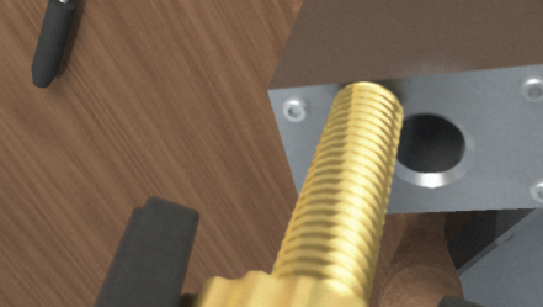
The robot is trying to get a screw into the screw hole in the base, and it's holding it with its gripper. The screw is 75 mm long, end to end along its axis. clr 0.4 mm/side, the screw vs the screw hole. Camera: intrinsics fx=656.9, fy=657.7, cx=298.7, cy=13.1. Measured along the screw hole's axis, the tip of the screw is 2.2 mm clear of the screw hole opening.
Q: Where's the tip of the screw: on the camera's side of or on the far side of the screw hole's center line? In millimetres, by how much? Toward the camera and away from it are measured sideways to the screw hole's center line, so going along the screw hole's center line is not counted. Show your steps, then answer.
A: Tip at (367, 111), screw hole at (427, 150)
Gap along the axis ≈ 2.2 mm
Pushed straight in, it lands at (368, 105)
Its miss has a component of 38.5 px towards the camera
Scale that way ≈ 3.61 px/mm
Offset = 38.5 / 3.61 = 10.7 mm
So: 10.7 mm to the camera's side
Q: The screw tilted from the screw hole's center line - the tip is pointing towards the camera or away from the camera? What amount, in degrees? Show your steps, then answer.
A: If it were straight, the screw would be seen about 36° from end-on
It's seen about 36° from end-on
Its tail end leans 36 - 36 = 0°
So: 0°
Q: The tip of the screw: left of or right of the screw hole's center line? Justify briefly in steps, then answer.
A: Tip at (367, 111), screw hole at (427, 150)
Gap along the axis ≈ 2.2 mm
Pushed straight in, it lands at (368, 105)
Its miss has a component of 62.6 px left
Scale that way ≈ 4.53 px/mm
Offset = 62.6 / 4.53 = 13.8 mm
So: Left
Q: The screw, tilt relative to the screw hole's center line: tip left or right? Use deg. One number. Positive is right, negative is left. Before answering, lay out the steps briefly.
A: Tip at (367, 111)
30 mm back along its center line: (342, 206)
If it were straight, that would be at (352, 209)
The difference has a component of 10.4 px left
At about 5.6 px/mm, that's 10.4 / 5.6 = 1.9 mm
Its tail end leans asin(1.9 / 30) = 4° that way, so its tip points right
So: 4
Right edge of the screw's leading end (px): (400, 116)
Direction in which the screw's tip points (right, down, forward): [0.24, -0.44, 0.87]
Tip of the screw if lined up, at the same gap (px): (427, 157)
